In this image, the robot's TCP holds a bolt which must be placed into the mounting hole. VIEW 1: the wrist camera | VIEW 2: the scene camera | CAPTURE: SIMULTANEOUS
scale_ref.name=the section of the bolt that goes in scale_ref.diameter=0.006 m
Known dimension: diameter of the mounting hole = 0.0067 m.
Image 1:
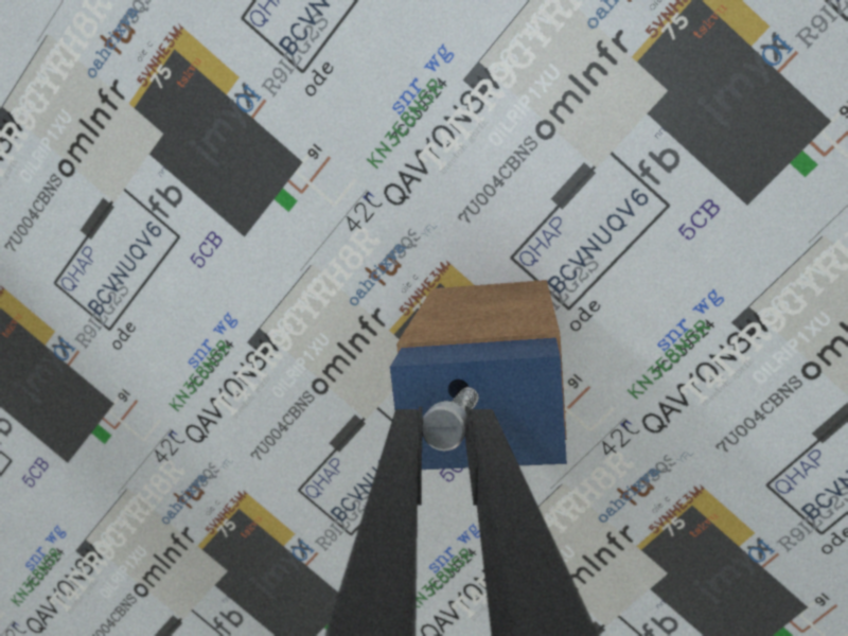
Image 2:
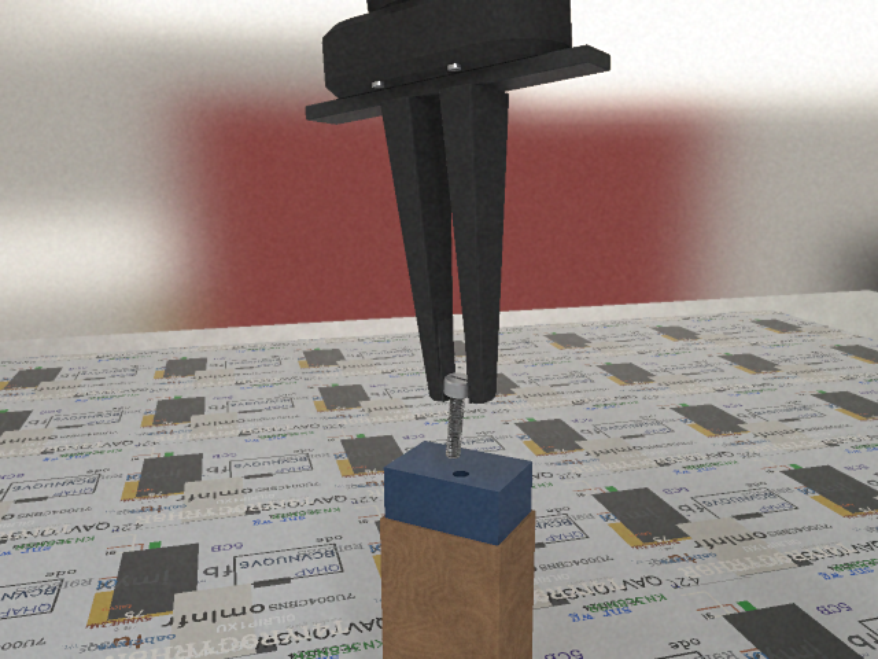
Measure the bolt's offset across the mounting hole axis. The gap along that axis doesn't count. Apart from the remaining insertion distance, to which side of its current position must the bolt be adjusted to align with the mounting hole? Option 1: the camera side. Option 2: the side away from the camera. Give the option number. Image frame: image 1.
2

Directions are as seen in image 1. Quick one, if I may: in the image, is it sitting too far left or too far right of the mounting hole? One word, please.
right

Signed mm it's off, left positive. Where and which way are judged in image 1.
-4 mm

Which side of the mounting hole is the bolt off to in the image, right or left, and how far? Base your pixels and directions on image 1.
Right, 4 mm

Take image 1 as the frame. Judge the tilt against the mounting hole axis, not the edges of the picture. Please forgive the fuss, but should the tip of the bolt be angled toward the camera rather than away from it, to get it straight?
Yes

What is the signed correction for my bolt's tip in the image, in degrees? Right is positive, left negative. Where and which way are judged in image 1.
-8.5°
